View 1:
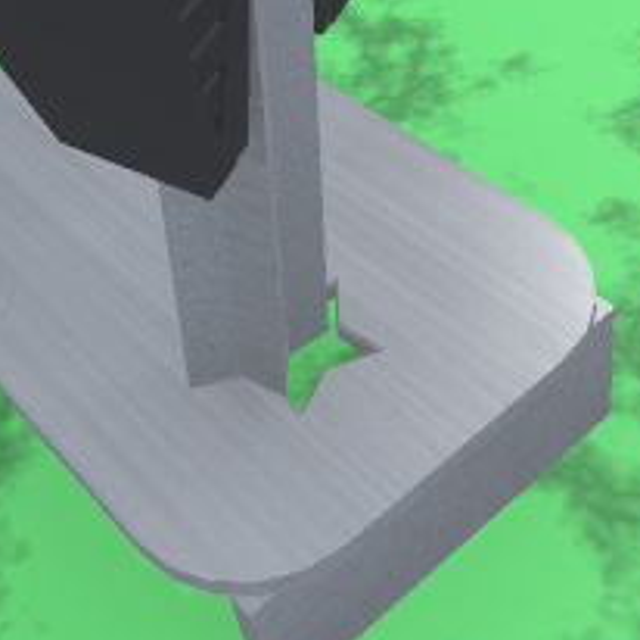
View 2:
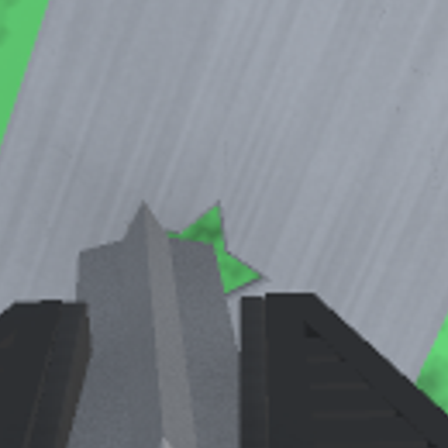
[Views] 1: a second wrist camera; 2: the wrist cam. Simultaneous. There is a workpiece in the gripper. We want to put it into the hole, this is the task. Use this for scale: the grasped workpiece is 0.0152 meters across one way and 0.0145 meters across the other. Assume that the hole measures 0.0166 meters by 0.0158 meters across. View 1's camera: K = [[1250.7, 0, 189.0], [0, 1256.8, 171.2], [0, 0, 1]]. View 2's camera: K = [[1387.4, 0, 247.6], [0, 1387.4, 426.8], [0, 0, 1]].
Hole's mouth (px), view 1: (292, 340)
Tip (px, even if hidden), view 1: (249, 347)
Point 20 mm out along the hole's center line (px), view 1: (261, 200)
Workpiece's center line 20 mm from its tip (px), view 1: (232, 193)
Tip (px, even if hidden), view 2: (147, 266)
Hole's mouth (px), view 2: (190, 274)
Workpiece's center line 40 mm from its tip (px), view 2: (159, 406)
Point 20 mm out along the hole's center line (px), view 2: (182, 325)
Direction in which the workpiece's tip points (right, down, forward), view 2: [-0.09, -0.41, 0.91]
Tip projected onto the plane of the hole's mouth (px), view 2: (149, 259)
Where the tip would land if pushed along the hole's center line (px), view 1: (254, 368)
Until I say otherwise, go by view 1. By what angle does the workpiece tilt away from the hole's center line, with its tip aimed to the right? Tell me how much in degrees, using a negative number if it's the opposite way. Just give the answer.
-6
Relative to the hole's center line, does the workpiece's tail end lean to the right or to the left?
Right
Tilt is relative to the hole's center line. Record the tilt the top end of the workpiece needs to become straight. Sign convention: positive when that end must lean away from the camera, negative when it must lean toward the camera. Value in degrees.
-2°
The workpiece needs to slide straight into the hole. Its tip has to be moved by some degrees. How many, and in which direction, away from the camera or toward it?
2 degrees, away from the camera.
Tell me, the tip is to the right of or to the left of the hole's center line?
Left
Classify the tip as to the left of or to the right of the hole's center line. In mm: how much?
Left, 4.4 mm
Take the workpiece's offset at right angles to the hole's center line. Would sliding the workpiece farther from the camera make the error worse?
No
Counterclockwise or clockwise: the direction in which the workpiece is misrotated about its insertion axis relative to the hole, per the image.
counterclockwise
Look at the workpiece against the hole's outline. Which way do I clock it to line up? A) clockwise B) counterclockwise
A
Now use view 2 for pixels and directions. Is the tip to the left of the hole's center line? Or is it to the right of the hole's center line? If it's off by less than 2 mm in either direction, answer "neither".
Left
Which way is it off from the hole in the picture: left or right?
Left
